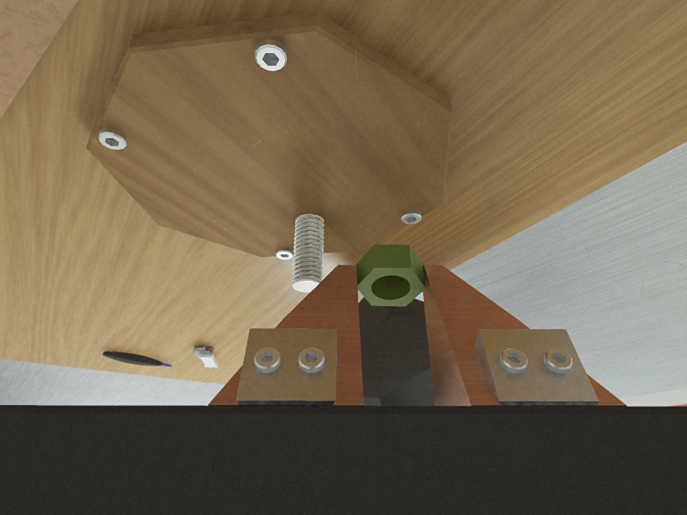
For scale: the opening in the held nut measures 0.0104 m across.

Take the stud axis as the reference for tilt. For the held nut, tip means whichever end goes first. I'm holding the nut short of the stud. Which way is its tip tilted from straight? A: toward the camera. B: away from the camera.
B

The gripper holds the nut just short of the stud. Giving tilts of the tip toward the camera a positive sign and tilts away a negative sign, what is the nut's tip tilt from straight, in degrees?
-15°

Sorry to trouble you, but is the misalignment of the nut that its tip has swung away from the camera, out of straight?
Yes

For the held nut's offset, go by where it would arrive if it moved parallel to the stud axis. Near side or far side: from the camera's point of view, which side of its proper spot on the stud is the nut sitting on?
Near side

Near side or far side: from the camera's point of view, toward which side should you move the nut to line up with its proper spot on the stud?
Far side

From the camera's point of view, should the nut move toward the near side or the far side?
Toward the far side.

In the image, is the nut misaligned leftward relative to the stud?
No

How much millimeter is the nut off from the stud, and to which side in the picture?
24.3 mm to the right

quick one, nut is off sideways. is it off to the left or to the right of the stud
to the right
